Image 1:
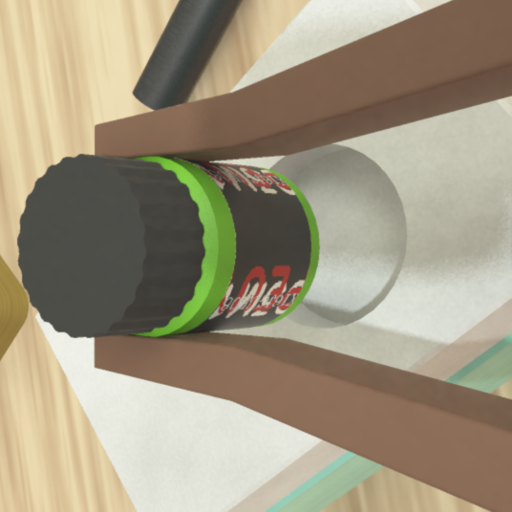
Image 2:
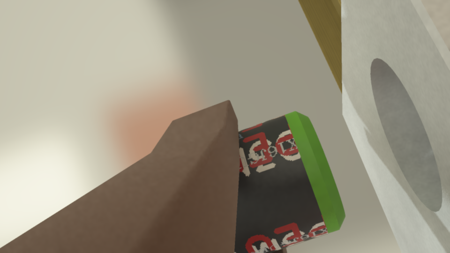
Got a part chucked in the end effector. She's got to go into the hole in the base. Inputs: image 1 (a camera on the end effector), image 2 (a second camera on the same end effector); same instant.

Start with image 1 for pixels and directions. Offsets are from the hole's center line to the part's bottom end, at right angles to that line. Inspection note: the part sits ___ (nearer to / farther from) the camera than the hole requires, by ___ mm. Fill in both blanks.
Farther from, 1.8 mm
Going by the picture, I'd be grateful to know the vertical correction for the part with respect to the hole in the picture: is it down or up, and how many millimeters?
Up, 2.0 mm
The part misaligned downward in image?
Yes
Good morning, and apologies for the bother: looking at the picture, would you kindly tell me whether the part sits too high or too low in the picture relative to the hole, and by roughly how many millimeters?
Too low, by 2.0 mm
